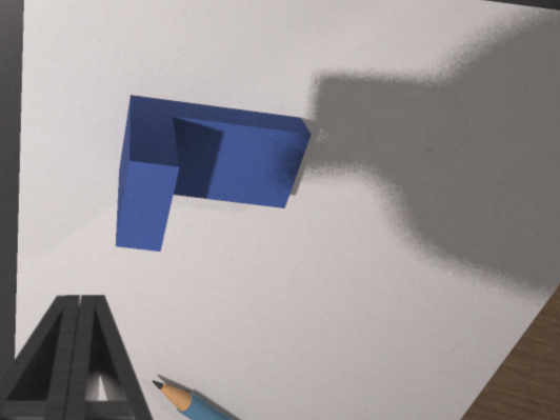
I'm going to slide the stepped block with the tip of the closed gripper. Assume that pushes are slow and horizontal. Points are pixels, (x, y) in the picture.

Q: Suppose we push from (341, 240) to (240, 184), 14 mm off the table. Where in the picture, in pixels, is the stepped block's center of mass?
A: (187, 161)

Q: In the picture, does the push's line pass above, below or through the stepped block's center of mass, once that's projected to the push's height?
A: Through it

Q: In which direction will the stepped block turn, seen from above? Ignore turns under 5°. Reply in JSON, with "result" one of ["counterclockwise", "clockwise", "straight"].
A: {"result": "straight"}
